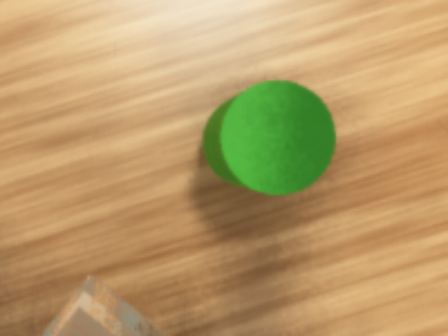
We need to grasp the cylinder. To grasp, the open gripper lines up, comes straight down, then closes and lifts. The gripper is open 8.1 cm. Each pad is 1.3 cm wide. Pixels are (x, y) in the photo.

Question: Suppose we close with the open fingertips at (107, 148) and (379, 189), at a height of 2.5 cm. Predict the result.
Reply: It's held firmly, and lifts cleanly.
